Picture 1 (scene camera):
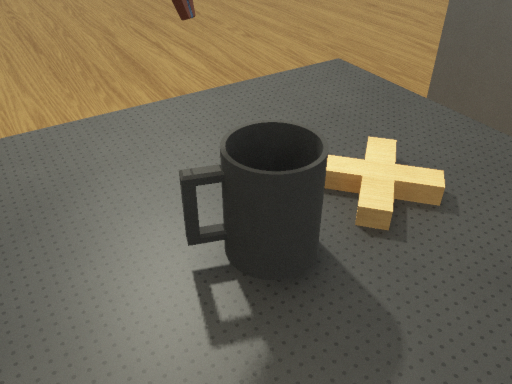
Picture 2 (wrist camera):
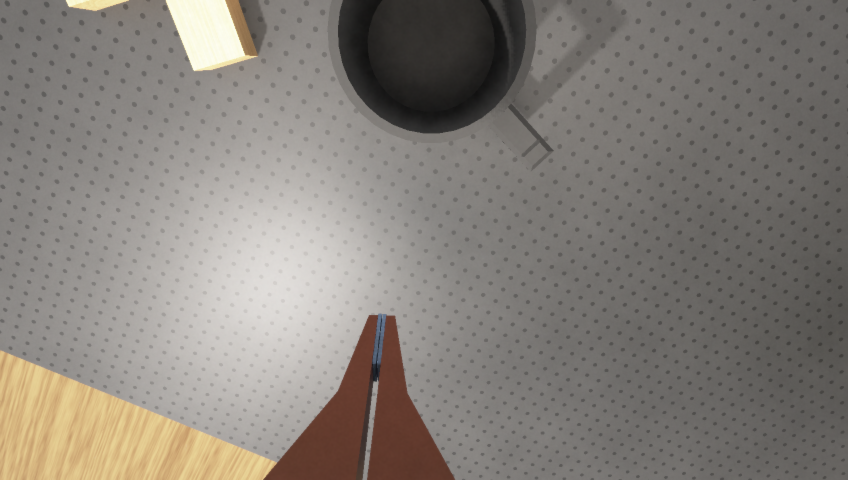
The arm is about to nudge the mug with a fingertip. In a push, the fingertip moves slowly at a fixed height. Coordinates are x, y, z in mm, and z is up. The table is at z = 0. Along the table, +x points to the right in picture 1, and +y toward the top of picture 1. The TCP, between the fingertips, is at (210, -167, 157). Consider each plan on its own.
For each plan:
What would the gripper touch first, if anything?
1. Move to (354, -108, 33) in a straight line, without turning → Nothing
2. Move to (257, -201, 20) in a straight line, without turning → The mug
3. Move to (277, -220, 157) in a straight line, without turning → Nothing
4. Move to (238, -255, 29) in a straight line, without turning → The mug
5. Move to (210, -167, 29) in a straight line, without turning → Nothing
